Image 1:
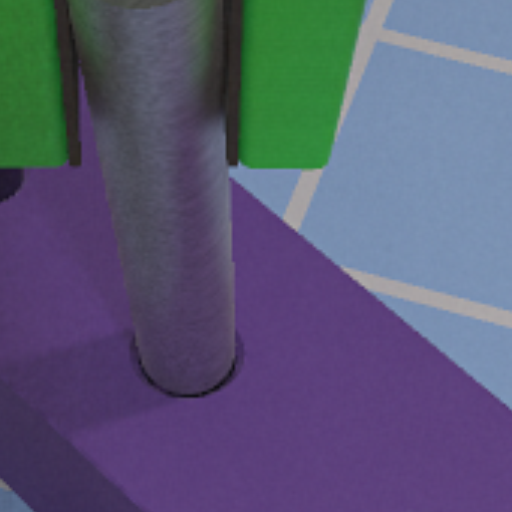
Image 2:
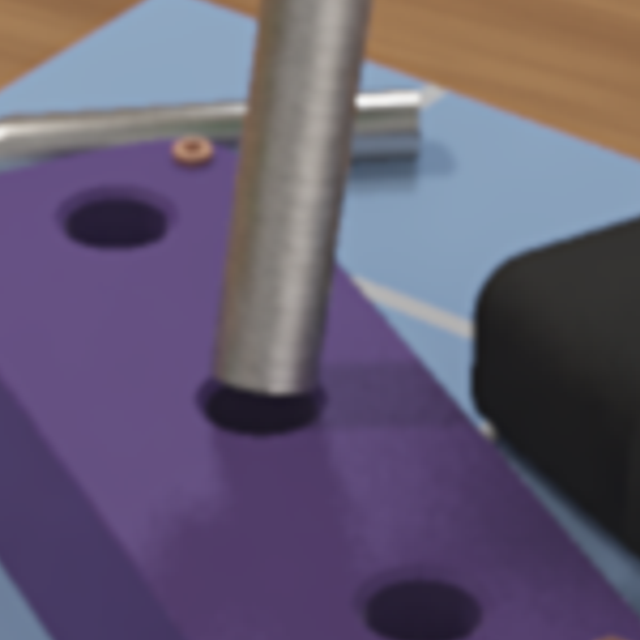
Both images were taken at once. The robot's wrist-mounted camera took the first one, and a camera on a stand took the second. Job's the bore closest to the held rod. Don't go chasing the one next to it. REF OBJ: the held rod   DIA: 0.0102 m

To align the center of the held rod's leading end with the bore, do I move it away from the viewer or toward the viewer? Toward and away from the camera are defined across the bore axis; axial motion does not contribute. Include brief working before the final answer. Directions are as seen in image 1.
Image 1: bottom at (187, 346), bore at (187, 352)
Image 2: bottom at (263, 377), bore at (261, 399)
Let g be the gap along the axis, d the offset away from image 1's camera, and s the offset to the right in image 1
s ≈ 0.0 mm
In image 1 it looks 0.6 mm out along the axis: 0.66 g + 0.75 d = 0.6
In image 2 it looks 2.1 mm out along the axis: 0.84 g - 0.53 d + 0.15 s = 2.1
Solving: g = 1.9 mm, d = -0.9 mm
Answer: Away
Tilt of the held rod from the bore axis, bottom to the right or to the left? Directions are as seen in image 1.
Right
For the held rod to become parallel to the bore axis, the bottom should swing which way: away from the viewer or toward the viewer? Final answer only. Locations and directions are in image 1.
Toward
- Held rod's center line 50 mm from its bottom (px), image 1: (155, 83)
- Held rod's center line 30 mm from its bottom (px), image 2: (308, 56)
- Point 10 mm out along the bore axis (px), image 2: (261, 307)
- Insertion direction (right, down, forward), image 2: [0.03, 0.80, 0.60]
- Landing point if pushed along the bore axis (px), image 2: (263, 394)
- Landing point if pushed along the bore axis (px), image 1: (187, 359)
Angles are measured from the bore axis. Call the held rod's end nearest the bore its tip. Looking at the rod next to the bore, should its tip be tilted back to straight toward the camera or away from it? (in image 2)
Its tip should be tilted back away from the camera.
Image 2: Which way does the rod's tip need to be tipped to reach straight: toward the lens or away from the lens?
Away from the lens, by 19°.
